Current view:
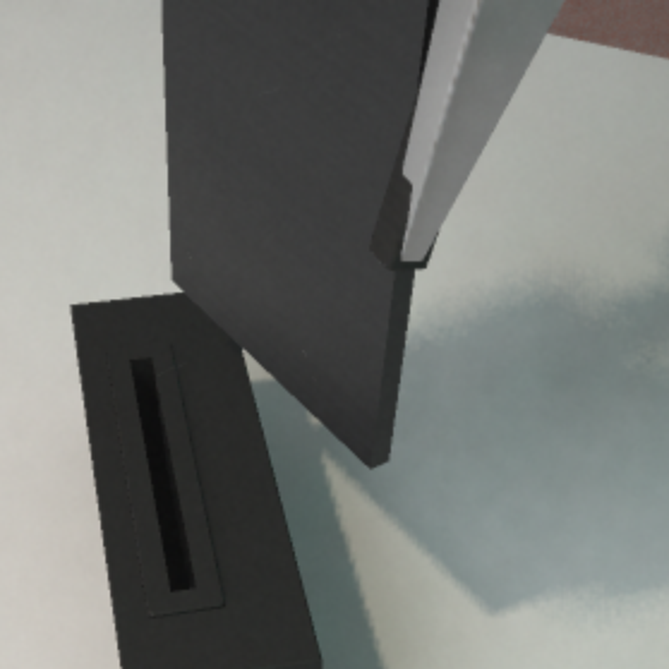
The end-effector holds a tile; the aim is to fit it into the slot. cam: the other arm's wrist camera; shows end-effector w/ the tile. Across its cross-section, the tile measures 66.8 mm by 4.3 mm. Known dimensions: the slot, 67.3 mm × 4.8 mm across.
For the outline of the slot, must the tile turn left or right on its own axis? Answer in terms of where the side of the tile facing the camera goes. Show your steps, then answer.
Across its lower end, its midline runs from [264, 370] to [283, 363]
Matched to the slot, that would run from [263, 367] to [284, 365]
So it's rolled about 25° right
So: Left

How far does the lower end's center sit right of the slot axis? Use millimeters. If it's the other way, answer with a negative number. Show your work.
Lower end at [273, 366], slot at [160, 465]
Gap along the axis ≈ 18.3 mm
Pushed straight in, it lands at [276, 439]
Its miss has a component of 118.0 px right
Scale that way ≈ 4.97 px/mm
Offset = 118.0 / 4.97 = 23.7 mm
So: 23.7

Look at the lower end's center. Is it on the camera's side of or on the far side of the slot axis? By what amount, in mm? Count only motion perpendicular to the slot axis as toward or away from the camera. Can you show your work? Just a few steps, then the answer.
Lower end at [273, 366], slot at [160, 465]
Gap along the axis ≈ 18.3 mm
Pushed straight in, it lands at [276, 439]
Its miss has a component of 18.3 px away from the camera
Scale that way ≈ 3.41 px/mm
Offset = 18.3 / 3.41 = 5.4 mm
So: 5.4 mm to the far side

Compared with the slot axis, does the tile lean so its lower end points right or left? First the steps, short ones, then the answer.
Lower end at [273, 366]
50 mm back along its center line: [284, 108]
If it were straight, that would be at [264, 112]
The difference has a component of 20.5 px right
At about 6.24 px/mm, that's 20.5 / 6.24 = 3.3 mm
Its back end leans asin(3.3 / 50) = 4° that way, so its lower end points left
So: Left

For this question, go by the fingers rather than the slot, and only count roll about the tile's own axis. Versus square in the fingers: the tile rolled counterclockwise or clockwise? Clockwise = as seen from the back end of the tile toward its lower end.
Counterclockwise

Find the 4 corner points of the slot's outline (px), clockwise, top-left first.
[129, 360], [152, 357], [196, 588], [170, 592]

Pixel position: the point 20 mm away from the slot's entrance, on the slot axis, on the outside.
[149, 385]

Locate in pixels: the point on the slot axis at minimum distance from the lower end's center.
[150, 392]
